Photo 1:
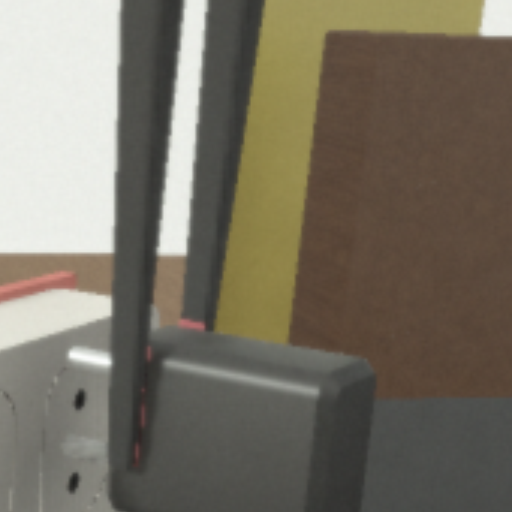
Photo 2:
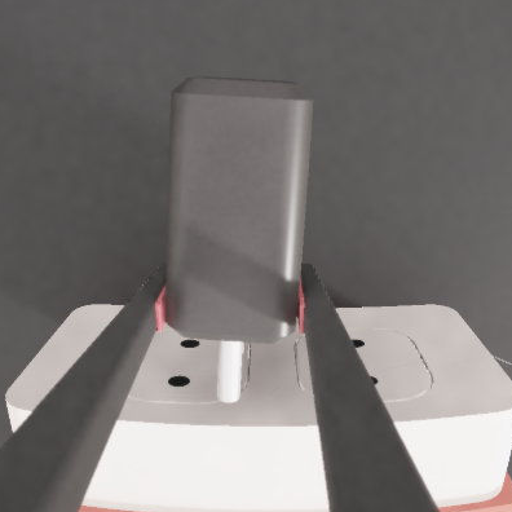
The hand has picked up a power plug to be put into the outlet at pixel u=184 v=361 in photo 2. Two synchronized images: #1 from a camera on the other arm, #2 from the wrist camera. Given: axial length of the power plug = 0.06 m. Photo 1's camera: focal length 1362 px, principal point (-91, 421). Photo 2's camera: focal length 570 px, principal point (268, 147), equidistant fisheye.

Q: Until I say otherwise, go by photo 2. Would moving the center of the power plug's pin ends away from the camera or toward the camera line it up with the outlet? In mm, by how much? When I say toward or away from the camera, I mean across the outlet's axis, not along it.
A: away, 13.8 mm

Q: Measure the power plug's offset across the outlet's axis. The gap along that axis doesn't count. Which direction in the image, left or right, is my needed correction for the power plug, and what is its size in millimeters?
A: Left, 10.1 mm

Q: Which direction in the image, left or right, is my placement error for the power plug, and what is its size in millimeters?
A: Right, 10.1 mm

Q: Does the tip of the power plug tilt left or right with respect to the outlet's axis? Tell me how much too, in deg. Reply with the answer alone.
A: left, 3°
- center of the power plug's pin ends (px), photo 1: (69, 400)
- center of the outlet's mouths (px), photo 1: (76, 441)
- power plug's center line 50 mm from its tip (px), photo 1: (295, 451)
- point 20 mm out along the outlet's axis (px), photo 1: (159, 461)
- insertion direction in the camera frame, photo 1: [-0.80, -0.20, 0.56]
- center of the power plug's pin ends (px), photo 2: (231, 374)
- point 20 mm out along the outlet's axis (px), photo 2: (180, 281)
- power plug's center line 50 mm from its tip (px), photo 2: (243, 134)
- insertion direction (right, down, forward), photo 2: [0.00, 0.99, 0.11]
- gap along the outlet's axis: 3.8 mm
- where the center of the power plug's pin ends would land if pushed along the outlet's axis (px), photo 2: (231, 389)
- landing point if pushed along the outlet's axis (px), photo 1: (53, 397)
